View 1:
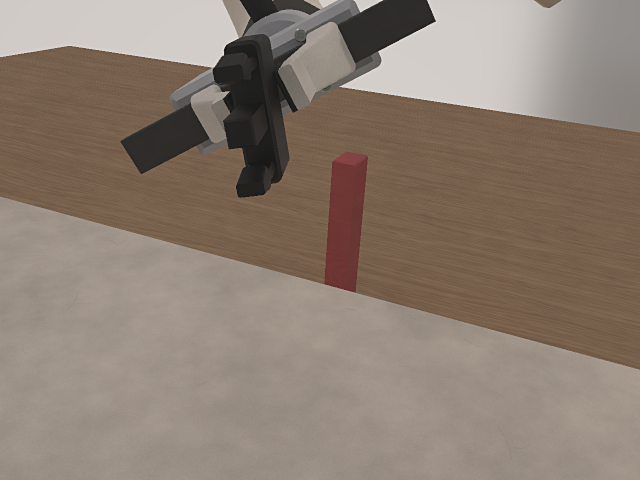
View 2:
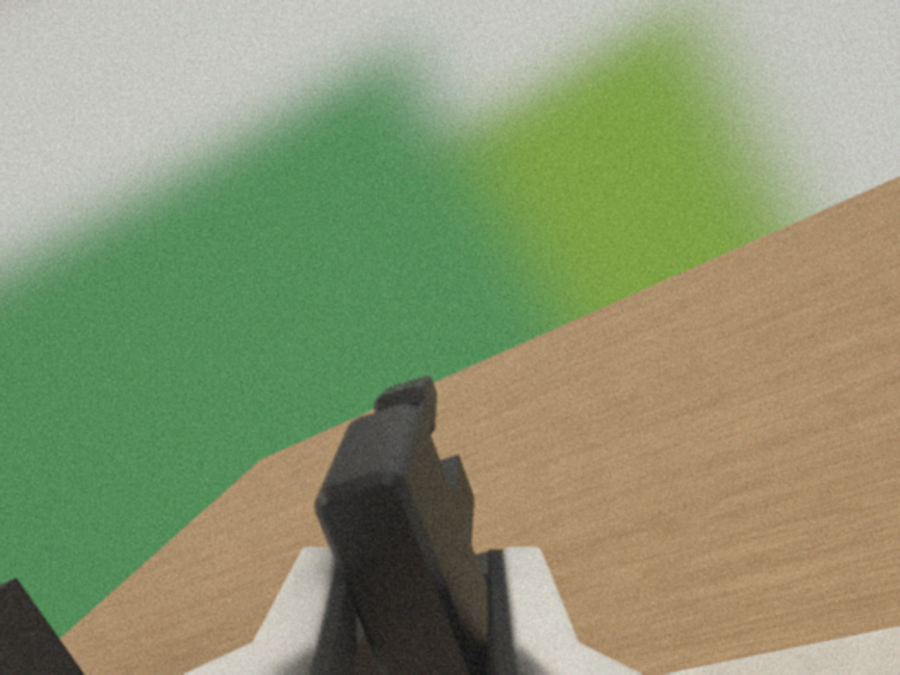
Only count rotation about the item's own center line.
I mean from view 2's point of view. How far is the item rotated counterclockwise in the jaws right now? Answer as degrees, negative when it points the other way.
19
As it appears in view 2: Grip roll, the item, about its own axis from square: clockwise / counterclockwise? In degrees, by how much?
counterclockwise, 19°
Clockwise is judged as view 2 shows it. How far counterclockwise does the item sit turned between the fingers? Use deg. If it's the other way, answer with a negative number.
19
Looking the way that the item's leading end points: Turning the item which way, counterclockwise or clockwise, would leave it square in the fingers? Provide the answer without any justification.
clockwise
